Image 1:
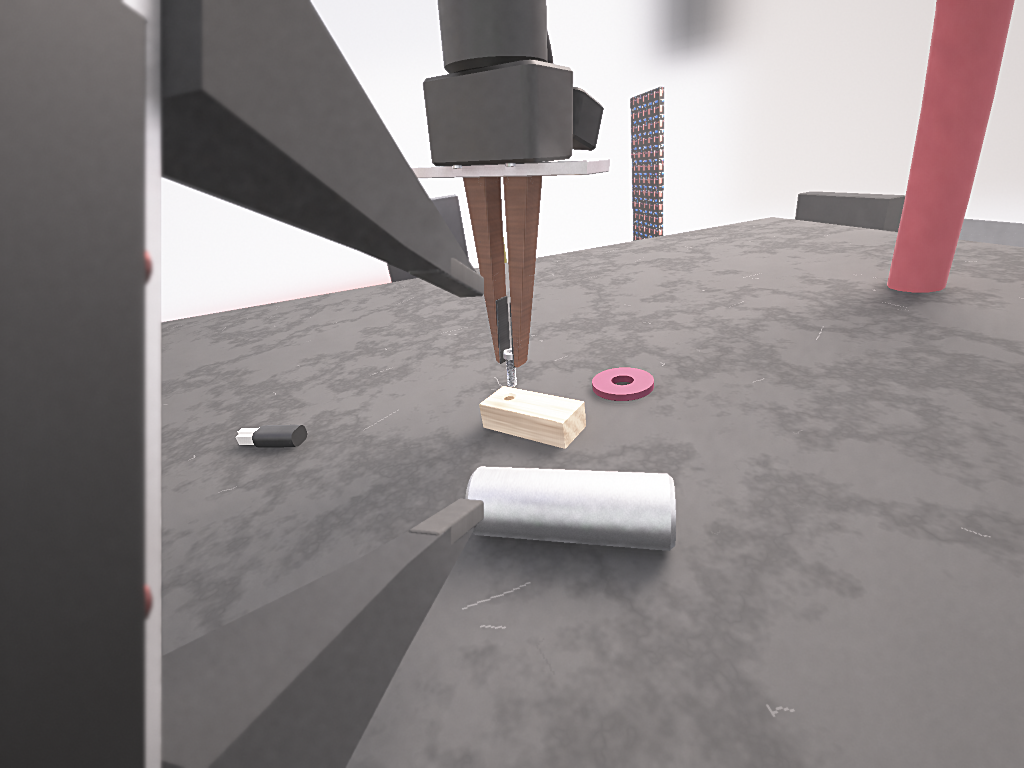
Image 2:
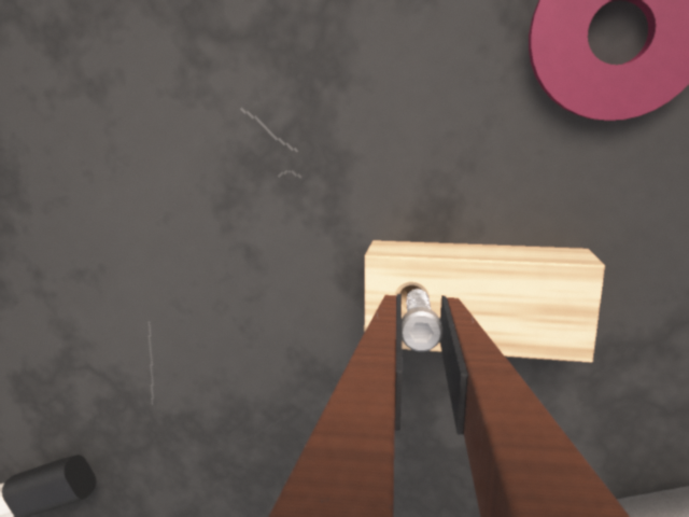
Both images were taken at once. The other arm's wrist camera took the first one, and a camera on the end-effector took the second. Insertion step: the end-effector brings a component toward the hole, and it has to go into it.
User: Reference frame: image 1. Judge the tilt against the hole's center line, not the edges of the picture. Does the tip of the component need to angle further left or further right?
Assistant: Further right
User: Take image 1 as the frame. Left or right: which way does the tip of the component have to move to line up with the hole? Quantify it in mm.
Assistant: left, 3 mm
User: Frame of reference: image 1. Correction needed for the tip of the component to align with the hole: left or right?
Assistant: left
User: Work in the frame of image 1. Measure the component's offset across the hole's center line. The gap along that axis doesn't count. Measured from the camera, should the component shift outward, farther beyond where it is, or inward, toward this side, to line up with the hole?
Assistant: Inward
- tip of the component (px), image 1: (512, 384)
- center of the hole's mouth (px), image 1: (509, 396)
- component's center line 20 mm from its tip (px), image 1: (510, 356)
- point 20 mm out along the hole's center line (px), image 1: (504, 369)
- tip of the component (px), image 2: (417, 299)
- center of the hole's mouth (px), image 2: (411, 298)
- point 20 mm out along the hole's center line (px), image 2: (406, 326)
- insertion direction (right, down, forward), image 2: [0.18, -0.27, 0.95]
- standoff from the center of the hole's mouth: 8 mm
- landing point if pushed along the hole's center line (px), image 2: (419, 290)
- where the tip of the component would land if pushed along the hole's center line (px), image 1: (513, 395)
